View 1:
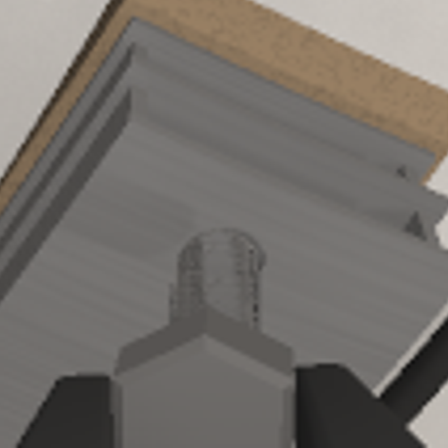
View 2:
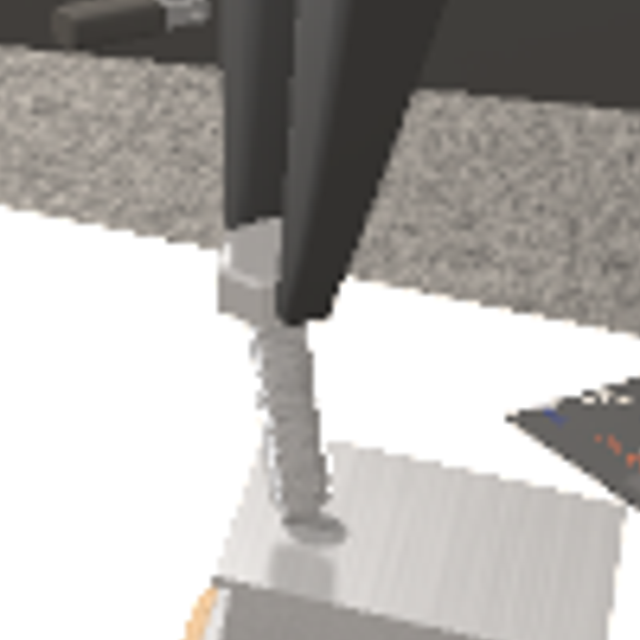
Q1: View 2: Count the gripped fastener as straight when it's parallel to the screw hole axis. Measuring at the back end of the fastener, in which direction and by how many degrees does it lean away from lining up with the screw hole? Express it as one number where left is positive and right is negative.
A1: +14°
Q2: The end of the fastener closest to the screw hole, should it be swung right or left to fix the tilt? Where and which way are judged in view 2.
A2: It should be swung left.
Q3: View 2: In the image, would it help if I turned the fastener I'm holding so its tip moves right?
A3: No
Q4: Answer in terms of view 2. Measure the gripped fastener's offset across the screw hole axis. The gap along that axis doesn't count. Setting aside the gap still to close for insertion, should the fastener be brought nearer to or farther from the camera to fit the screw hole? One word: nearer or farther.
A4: farther
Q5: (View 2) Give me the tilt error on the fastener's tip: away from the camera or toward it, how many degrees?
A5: Away from the camera, 12°
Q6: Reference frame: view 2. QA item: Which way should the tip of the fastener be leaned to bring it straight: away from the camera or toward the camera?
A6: The tip should be leaned 12° toward the camera.
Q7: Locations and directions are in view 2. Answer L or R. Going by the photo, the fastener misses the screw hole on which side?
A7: L
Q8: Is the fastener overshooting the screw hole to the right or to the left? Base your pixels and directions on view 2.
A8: left
